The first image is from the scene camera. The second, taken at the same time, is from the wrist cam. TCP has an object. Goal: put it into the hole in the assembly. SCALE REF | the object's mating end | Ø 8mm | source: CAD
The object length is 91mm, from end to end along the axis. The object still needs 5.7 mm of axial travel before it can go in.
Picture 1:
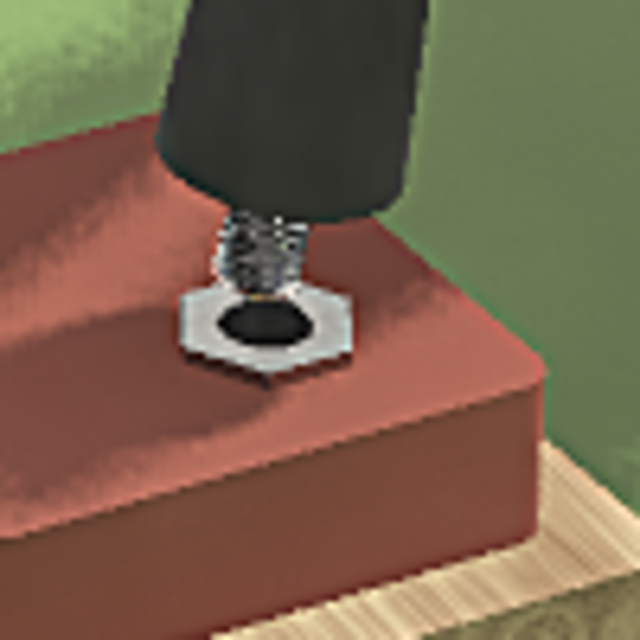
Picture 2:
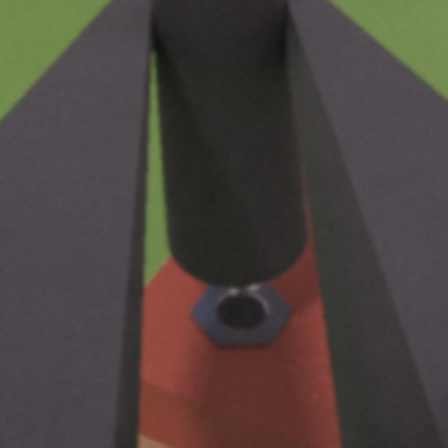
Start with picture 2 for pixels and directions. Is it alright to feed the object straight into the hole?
No. Swing the object's tail end 5.4° right and 6.9° away from the camera, pivoting on its leading end. Move the object 0.23 cm toward the camera. Then guide it straight in.
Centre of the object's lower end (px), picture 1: (256, 279)
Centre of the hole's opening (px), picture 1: (266, 322)
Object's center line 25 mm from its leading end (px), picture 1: (304, 34)
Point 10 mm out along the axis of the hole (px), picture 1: (269, 226)
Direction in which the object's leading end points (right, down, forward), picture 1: [-0.14, 0.92, 0.36]
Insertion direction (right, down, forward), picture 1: [0.01, 0.92, 0.39]
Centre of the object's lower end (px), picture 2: (241, 278)
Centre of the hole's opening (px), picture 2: (241, 310)
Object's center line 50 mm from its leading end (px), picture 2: (221, 56)
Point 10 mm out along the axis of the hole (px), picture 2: (244, 270)
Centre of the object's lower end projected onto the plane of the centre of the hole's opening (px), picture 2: (240, 300)
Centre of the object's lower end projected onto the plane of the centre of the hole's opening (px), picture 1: (254, 333)
